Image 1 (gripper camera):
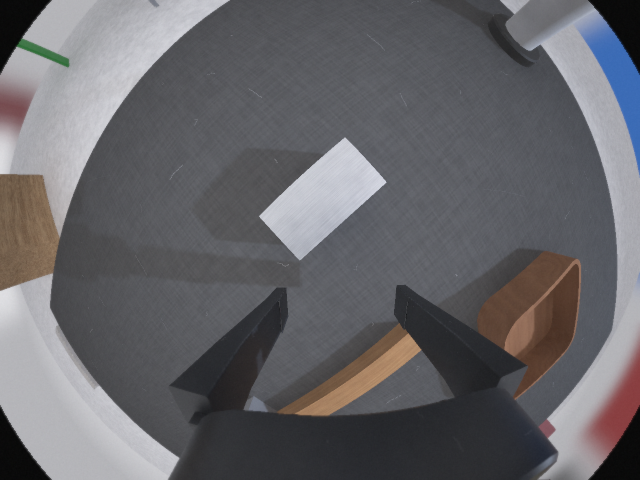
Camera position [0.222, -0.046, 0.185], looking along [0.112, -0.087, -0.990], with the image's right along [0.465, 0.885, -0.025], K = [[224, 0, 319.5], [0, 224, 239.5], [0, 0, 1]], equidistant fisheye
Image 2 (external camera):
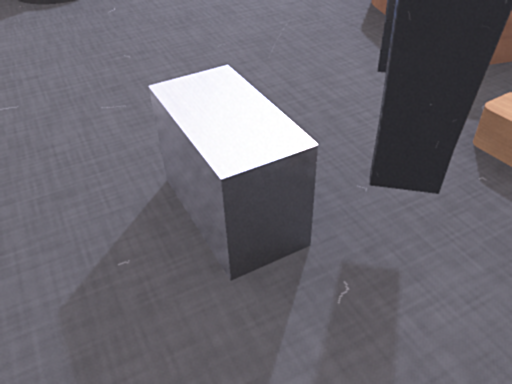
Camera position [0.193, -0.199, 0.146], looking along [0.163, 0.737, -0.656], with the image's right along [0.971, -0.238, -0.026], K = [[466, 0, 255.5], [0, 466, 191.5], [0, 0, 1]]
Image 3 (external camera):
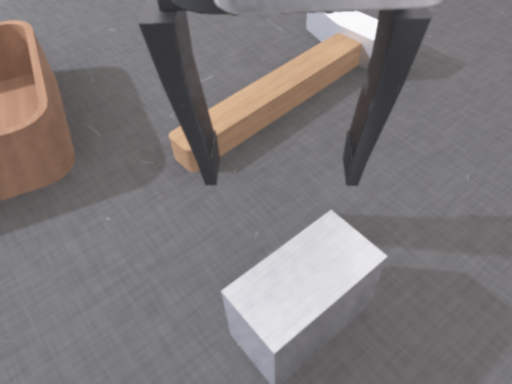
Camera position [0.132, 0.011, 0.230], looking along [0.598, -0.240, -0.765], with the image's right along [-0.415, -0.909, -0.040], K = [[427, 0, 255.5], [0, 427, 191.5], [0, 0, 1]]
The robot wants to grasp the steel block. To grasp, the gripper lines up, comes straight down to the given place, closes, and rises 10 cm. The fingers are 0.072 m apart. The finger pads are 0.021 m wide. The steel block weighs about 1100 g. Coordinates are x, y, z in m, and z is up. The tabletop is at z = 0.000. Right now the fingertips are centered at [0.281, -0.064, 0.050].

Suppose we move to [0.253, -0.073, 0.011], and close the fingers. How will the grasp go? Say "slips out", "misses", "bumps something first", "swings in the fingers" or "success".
slips out

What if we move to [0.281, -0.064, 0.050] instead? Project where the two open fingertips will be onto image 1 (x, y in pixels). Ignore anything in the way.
[287, 302] and [395, 300]
